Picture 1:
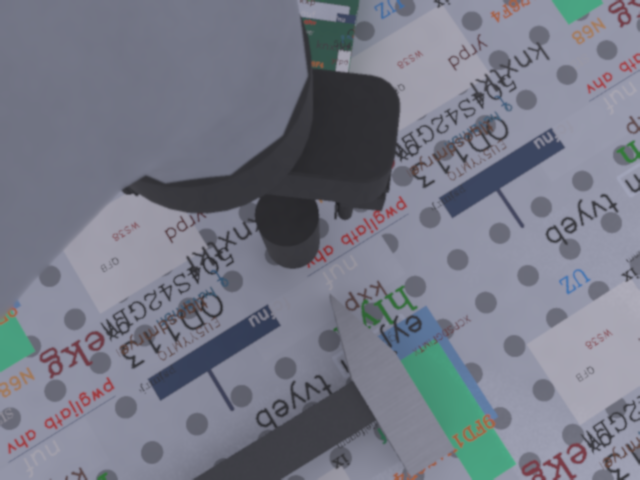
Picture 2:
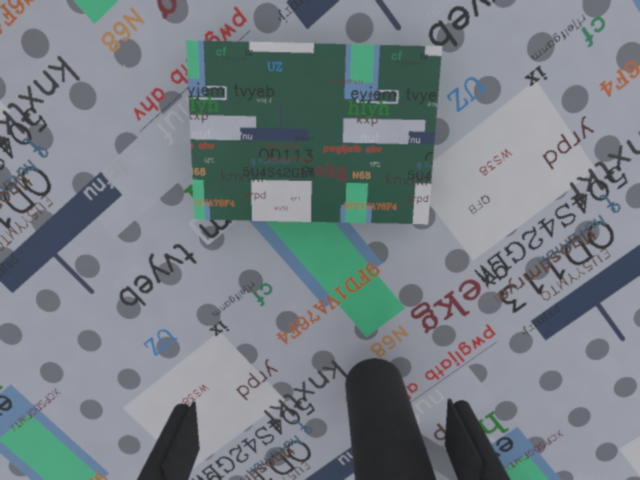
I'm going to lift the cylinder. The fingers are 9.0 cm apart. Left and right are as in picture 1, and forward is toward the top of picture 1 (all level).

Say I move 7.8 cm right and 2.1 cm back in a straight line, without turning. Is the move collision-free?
No.
